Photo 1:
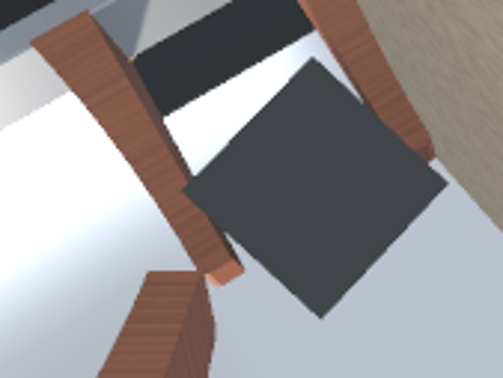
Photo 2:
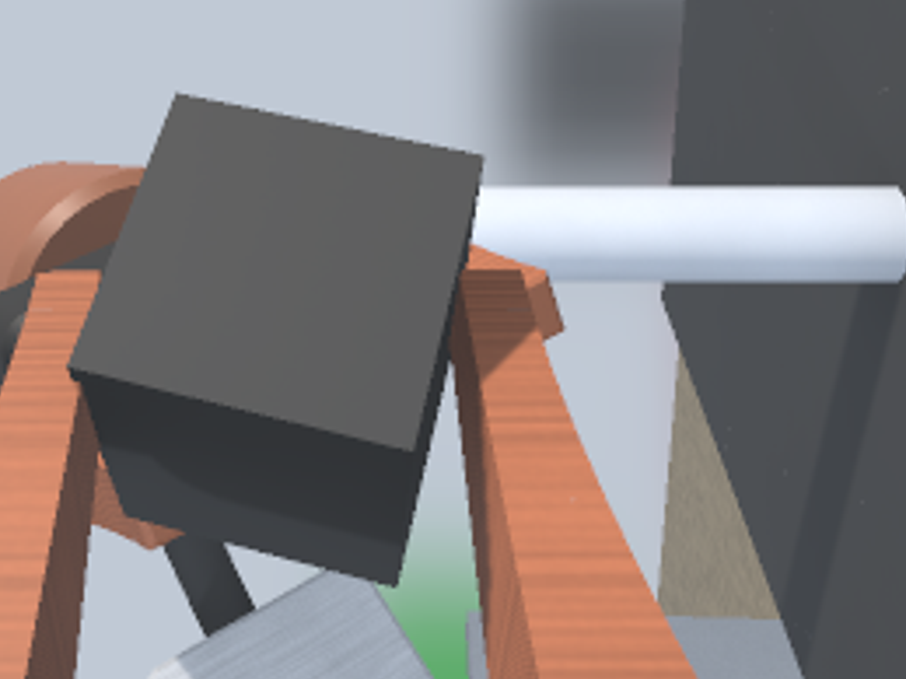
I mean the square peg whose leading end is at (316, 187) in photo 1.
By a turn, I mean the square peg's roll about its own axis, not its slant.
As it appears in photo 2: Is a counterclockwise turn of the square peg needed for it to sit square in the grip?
Yes
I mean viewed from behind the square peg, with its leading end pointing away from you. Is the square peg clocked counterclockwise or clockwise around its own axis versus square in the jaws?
Clockwise
